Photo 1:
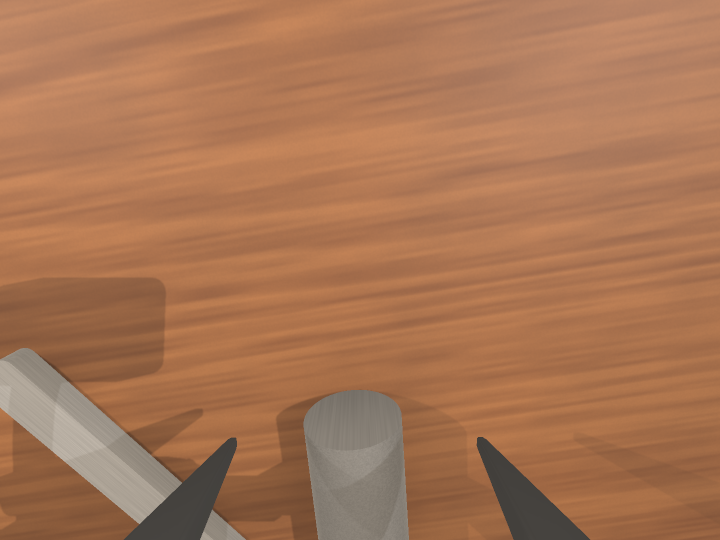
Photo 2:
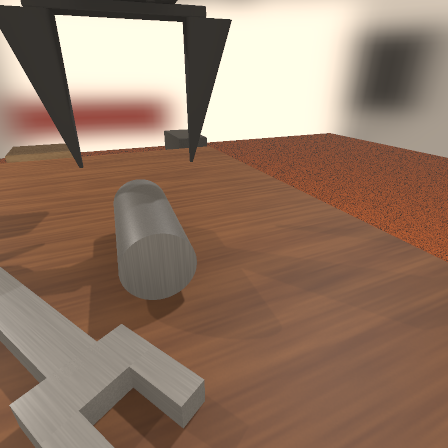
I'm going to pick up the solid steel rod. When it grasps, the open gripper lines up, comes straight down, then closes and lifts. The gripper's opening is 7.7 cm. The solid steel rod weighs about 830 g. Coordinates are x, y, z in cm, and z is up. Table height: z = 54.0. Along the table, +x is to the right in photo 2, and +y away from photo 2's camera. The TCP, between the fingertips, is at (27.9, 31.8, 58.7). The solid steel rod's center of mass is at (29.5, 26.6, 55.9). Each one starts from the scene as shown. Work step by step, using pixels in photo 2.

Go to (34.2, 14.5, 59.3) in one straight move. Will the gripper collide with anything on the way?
Path of the gripper's tip: (138, 164) to (223, 349)
Height above the table: 4.7 cm to 5.3 cm
Nothing is in the way.
Answer: No

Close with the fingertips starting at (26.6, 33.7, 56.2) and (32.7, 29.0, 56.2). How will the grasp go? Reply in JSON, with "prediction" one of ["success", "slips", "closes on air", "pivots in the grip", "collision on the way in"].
Open fingertips: (132, 188) and (201, 211)
Their height above the table: 2.2 cm
Way in: clear.
The fingers overlap it by 1.0 cm from their tips.
They meet a corner or a slope.
That's too steep for friction to hold.
Answer: {"prediction": "slips"}

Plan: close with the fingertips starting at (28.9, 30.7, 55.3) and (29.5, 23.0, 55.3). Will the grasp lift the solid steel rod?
Open fingertips: (153, 212) and (135, 270)
Their height above the table: 1.3 cm
Way in: a finger hits the solid steel rod at (148, 181).
Answer: No.

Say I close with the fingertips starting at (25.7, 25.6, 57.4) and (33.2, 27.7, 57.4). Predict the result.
Open fingertips: (77, 214) and (207, 202)
Their height above the table: 3.4 cm
Way in: clear.
The fingers overlap it by 0.5 cm from their tips.
They meet a corner or a slope.
That's too steep for friction to hold.
Answer: It slips out of the fingers as they lift.

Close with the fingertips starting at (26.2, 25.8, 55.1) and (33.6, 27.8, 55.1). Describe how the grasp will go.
Open fingertips: (92, 246) and (214, 232)
Their height above the table: 1.1 cm
Way in: clear.
The fingers overlap it by 2.7 cm from their tips.
Width at the pads: 3.8 cm
Once gripped, the pads press on it head-on.
Weight: about 830 g
Center of mass: (148, 229), 0.1 cm horizontally from the middle of where it's gripped
The pads can hold that.
Answer: It's held firmly, and lifts cleanly.

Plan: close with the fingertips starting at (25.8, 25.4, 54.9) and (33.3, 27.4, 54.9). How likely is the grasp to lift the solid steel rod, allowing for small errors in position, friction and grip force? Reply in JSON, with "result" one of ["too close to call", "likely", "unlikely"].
Open fingertips: (85, 253) and (209, 238)
Their height above the table: 0.9 cm
Way in: clear.
The fingers overlap it by 3.0 cm from their tips.
Width at the pads: 3.8 cm
Once gripped, the pads press on it about 5° from head-on.
Weight: about 830 g
Center of mass: (148, 229), 0.3 cm horizontally from the middle of where it's gripped
The pads can hold that.
Answer: {"result": "likely"}
